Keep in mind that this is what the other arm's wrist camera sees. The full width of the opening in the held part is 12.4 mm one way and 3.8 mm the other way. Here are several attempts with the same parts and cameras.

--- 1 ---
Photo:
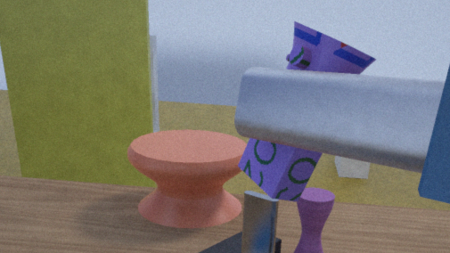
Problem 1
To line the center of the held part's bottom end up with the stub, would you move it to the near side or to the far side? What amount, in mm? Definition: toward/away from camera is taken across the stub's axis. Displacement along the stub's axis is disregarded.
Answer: Far side, 4 mm
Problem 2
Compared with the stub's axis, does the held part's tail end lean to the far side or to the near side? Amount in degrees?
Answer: Far side, 2°
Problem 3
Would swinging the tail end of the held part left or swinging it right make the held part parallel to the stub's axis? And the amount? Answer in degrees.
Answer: Left, 20°
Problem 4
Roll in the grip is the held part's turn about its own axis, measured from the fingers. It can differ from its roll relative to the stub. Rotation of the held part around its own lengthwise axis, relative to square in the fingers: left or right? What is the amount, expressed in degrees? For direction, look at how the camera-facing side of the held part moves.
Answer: Left, 11°
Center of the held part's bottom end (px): [266, 183]
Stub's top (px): [261, 195]
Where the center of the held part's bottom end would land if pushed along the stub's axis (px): [265, 201]

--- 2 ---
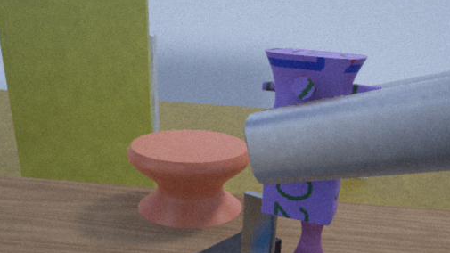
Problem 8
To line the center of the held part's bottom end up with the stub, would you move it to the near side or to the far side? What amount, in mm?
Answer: Far side, 10 mm
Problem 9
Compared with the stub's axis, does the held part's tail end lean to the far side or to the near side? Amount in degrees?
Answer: 0°
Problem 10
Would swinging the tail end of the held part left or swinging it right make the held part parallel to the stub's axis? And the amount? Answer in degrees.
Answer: 0°
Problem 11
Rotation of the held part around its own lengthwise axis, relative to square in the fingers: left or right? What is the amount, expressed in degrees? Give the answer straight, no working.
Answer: Right, 13°
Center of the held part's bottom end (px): [299, 212]
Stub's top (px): [261, 195]
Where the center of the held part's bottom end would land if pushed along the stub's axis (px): [299, 213]

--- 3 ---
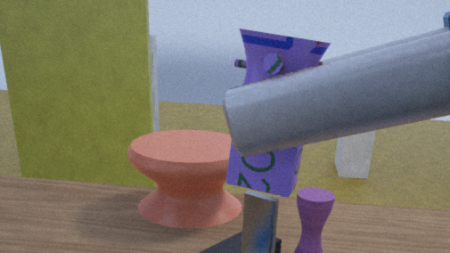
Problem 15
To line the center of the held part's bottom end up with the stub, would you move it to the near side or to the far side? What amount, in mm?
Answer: 0 mm
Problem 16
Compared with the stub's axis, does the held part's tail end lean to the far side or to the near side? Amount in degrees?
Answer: Far side, 3°
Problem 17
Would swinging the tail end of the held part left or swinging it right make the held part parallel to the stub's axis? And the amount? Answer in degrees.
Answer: Left, 5°
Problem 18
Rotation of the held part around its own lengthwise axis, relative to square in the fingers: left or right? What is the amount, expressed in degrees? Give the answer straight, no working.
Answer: 0°
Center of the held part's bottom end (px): [261, 186]
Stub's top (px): [261, 195]
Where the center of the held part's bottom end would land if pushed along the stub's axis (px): [260, 195]

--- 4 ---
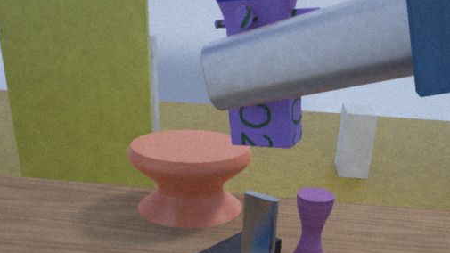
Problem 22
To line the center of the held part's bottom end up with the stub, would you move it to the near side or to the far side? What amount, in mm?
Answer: Near side, 6 mm
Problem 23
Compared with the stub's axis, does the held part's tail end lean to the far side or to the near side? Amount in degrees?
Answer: Near side, 2°
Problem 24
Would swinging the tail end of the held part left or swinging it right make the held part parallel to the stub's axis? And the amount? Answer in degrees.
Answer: Right, 7°
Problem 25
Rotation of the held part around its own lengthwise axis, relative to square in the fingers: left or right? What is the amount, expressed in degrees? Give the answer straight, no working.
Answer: Right, 9°
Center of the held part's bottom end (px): [267, 141]
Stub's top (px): [261, 195]
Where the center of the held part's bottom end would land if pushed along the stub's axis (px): [263, 188]

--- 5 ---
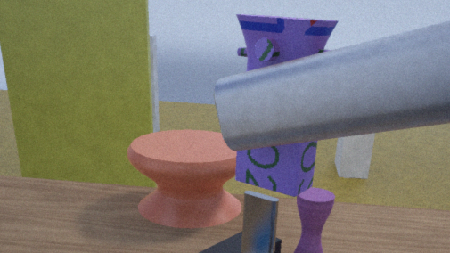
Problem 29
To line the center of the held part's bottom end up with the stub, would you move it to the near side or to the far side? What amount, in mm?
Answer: Far side, 9 mm
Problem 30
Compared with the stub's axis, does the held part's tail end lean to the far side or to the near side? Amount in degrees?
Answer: 0°
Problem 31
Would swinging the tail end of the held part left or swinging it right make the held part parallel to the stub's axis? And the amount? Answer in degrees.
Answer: 0°
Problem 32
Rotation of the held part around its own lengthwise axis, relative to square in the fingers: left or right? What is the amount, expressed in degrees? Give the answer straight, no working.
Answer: 0°
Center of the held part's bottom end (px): [273, 183]
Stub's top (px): [261, 195]
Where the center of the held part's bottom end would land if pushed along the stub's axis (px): [271, 208]

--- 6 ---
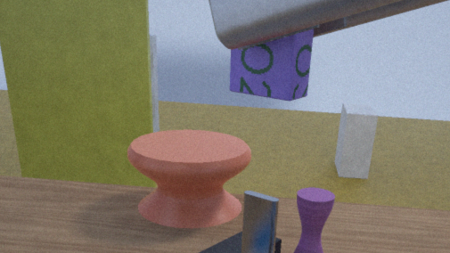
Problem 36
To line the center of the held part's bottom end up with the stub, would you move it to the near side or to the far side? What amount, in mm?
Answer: 0 mm
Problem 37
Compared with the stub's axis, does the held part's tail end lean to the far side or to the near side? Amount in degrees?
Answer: 0°
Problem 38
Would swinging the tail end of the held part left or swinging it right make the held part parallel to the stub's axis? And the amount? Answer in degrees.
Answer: 0°
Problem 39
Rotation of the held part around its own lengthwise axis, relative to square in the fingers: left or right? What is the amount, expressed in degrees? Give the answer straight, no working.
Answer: 0°
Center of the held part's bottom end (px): [268, 93]
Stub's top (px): [261, 195]
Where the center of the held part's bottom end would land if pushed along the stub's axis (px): [261, 195]

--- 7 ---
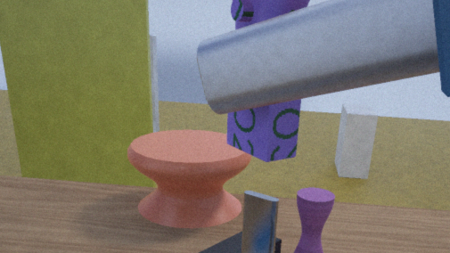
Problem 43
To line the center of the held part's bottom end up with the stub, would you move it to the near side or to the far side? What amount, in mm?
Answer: Far side, 5 mm
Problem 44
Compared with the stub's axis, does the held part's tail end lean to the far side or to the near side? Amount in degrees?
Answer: 0°
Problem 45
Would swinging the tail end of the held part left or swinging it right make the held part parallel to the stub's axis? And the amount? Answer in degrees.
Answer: 0°
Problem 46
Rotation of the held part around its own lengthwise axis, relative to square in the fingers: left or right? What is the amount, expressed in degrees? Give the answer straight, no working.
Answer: Left, 22°
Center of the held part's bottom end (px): [260, 150]
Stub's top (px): [261, 195]
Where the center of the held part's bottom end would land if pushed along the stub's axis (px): [257, 201]

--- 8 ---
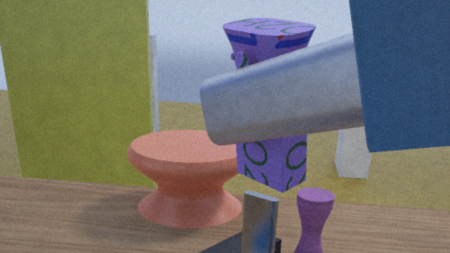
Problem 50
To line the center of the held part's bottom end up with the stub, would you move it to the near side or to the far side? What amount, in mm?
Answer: Near side, 1 mm
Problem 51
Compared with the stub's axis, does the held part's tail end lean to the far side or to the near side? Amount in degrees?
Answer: Near side, 8°
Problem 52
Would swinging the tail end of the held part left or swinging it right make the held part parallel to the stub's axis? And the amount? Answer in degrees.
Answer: Right, 5°
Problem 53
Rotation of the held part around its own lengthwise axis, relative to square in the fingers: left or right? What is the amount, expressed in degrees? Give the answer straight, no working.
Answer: 0°
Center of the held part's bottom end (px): [271, 176]
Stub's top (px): [261, 195]
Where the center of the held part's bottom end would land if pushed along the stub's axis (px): [269, 194]
